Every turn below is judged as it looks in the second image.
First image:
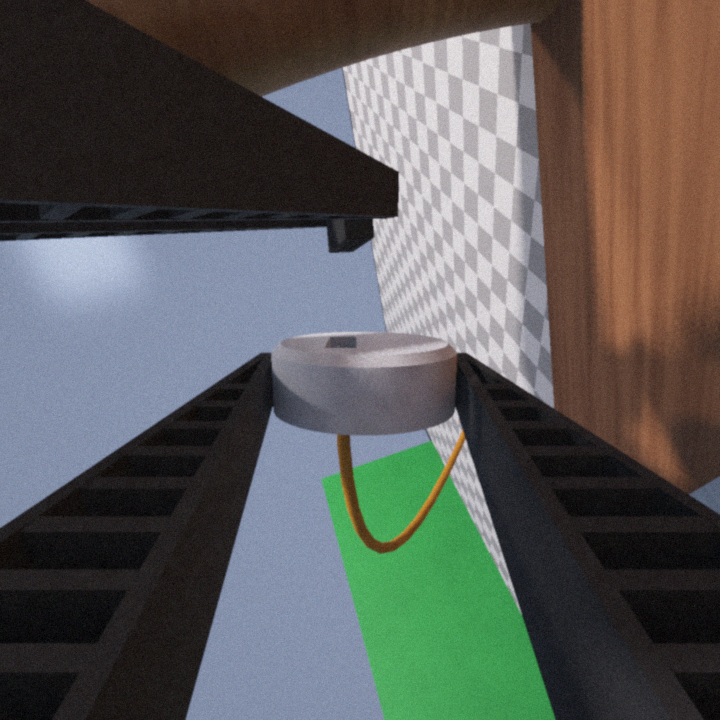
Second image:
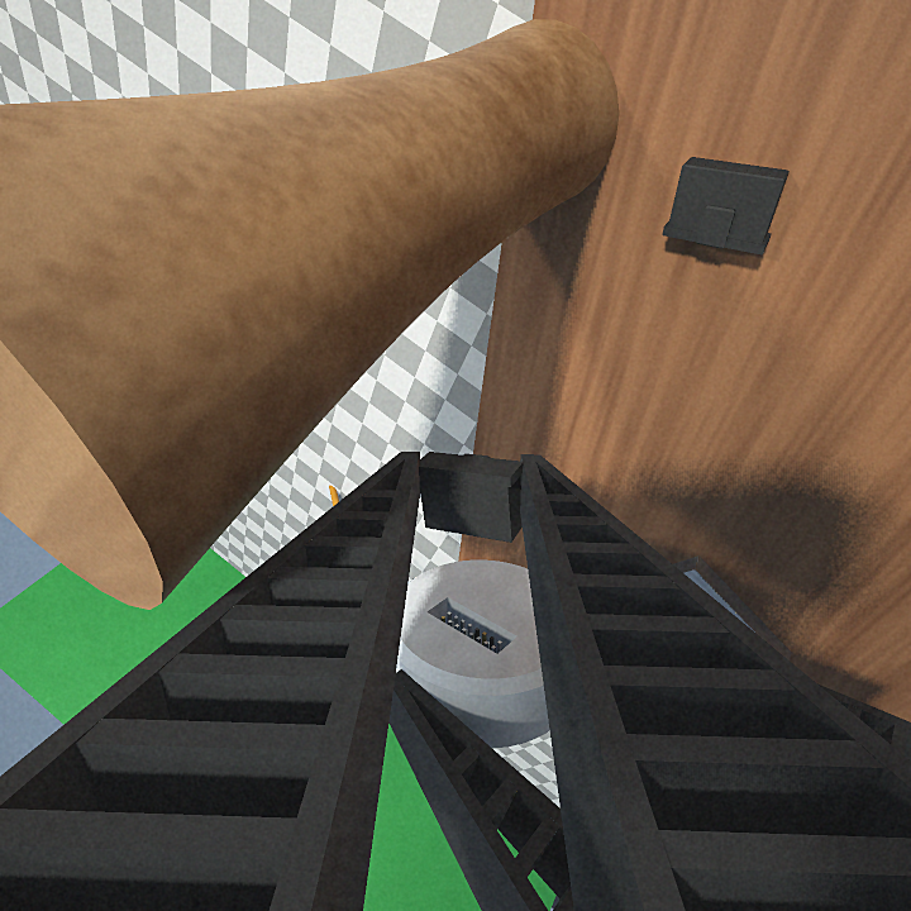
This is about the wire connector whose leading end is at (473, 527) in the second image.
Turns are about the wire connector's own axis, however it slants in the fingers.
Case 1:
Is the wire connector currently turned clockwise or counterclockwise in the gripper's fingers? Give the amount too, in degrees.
clockwise, 24.9°
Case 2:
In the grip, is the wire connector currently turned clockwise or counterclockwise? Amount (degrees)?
clockwise, 24.9°
